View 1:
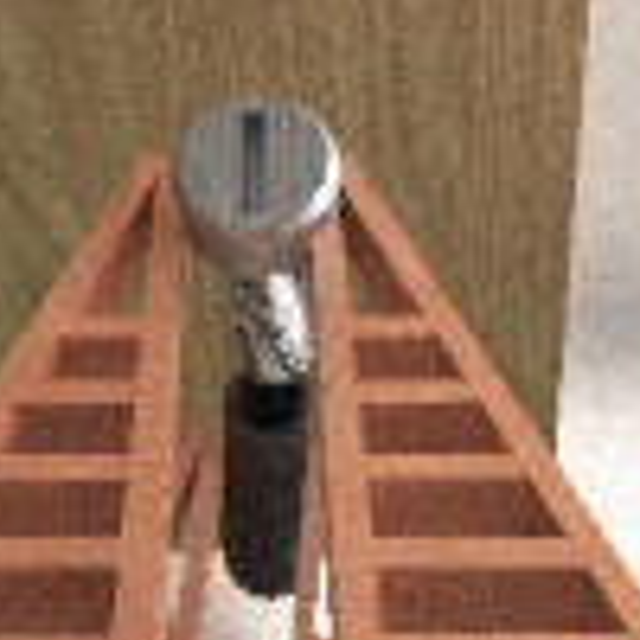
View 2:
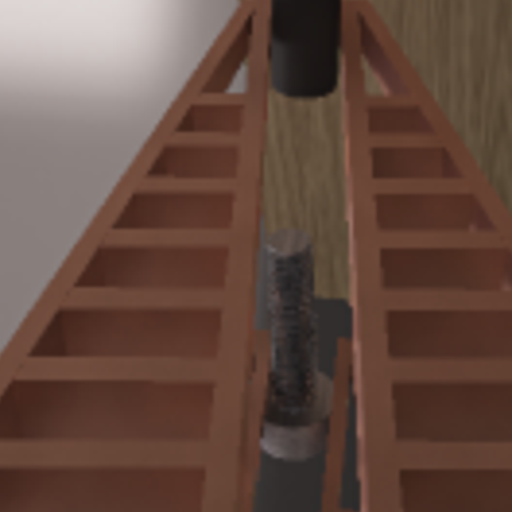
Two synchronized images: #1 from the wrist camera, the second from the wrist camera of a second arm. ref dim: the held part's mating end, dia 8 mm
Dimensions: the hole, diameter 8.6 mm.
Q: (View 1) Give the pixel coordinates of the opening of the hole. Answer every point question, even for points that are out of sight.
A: (267, 400)
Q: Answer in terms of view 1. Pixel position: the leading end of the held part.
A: (277, 350)
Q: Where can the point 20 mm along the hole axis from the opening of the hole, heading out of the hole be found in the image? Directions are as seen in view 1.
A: (265, 320)
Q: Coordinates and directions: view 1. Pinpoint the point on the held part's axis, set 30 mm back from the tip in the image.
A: (260, 216)
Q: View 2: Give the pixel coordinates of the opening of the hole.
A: (304, 82)
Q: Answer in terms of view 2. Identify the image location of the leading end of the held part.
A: (289, 240)
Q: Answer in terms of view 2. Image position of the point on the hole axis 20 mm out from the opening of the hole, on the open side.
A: (302, 184)
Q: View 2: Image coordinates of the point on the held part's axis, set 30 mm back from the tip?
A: (294, 385)
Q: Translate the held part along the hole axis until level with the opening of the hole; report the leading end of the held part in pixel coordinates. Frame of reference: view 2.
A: (291, 103)
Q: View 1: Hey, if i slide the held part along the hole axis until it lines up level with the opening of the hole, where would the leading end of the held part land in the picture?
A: (278, 454)
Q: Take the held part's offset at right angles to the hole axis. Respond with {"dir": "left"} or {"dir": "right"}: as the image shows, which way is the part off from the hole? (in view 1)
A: {"dir": "right"}
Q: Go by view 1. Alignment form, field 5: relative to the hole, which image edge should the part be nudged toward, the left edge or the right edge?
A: Left edge
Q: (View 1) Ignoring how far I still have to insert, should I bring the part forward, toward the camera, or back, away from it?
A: I should bring it back.
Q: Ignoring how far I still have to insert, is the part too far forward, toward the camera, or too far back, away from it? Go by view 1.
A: It's too far forward.
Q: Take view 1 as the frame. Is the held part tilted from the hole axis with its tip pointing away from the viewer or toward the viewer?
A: Away
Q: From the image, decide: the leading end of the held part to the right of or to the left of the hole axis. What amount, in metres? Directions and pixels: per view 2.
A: Left, 0.002 m
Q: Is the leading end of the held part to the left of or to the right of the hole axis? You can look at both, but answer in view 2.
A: Left
